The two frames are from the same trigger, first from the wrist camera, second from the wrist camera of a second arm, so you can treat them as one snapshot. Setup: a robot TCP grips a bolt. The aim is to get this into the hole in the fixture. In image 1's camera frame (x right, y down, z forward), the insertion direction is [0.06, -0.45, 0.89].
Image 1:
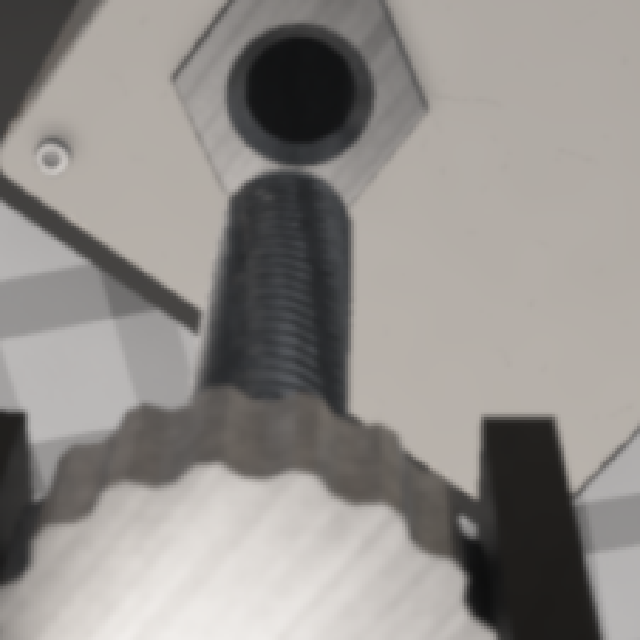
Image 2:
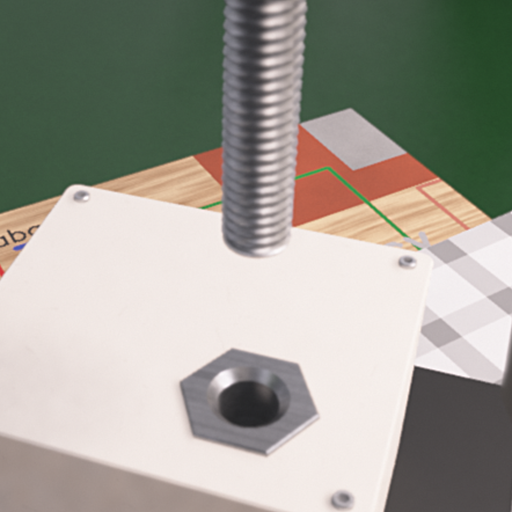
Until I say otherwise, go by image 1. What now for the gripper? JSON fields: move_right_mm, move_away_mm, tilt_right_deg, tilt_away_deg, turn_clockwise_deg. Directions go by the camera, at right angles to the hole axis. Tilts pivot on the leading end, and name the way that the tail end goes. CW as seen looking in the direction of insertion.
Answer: {"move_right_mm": 0.0, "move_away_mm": 0.0, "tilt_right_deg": 0, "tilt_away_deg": 0, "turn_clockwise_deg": 0}

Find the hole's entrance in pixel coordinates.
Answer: [299, 96]

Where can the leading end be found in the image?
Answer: [287, 227]

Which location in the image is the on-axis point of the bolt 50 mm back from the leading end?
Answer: [258, 500]

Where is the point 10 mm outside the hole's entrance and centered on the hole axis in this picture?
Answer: [297, 124]

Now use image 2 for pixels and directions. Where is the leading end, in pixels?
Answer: [255, 238]

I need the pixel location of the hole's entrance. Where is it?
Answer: [248, 396]

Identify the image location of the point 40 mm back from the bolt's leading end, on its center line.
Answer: [264, 23]

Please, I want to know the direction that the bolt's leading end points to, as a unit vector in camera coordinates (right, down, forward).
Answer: [0.02, 0.77, 0.64]

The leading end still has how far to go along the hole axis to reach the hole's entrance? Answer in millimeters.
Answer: 39.4 mm

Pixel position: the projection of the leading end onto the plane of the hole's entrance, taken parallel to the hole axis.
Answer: [248, 396]

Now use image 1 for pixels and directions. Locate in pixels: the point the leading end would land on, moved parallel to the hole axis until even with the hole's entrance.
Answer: [299, 96]
